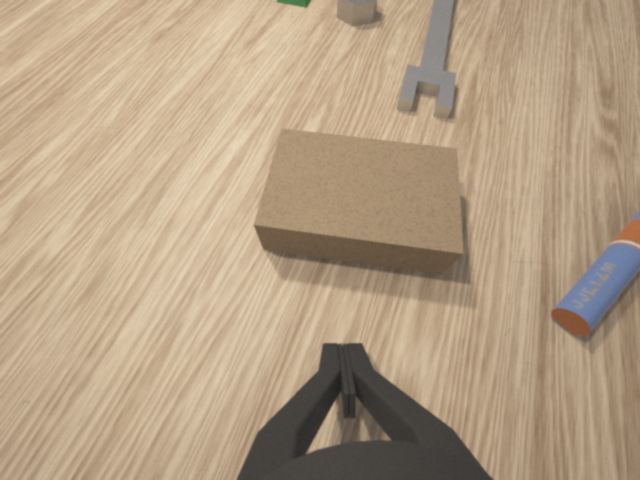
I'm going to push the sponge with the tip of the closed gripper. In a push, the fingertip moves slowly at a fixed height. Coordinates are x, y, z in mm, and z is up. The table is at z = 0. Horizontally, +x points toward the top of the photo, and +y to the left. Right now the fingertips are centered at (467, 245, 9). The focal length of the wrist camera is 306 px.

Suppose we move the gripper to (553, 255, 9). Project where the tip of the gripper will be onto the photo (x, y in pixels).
(318, 195)

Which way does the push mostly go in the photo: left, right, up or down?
up

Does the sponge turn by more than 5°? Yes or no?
Yes
